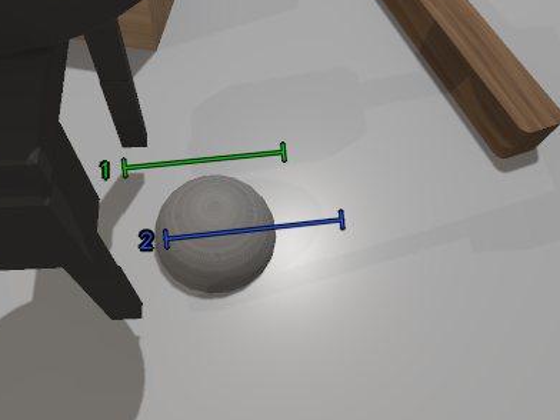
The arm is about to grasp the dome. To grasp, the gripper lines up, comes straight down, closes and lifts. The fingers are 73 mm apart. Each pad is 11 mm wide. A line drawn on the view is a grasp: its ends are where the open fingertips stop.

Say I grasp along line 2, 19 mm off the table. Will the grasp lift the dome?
No
